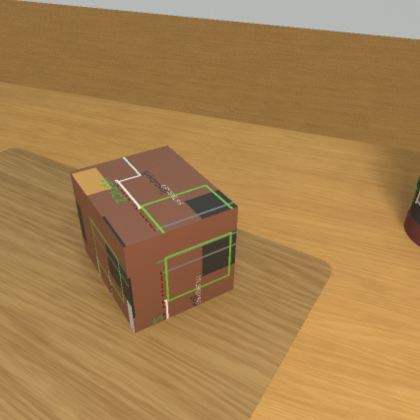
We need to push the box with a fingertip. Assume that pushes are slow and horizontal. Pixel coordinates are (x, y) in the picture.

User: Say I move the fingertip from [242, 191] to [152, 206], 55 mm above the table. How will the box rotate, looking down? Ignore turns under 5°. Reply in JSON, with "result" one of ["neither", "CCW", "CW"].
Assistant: {"result": "CW"}
